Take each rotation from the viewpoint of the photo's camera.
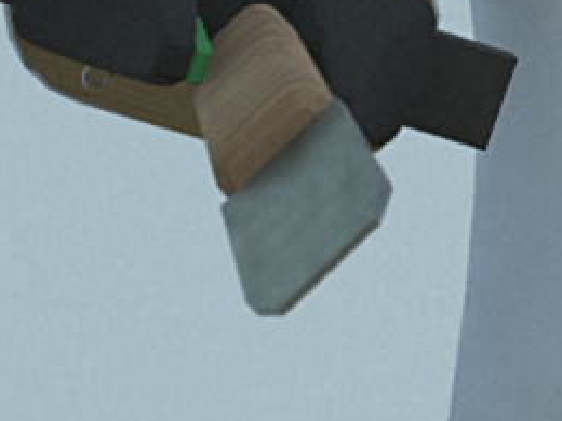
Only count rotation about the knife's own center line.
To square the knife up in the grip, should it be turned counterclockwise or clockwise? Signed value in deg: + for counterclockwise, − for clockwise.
28
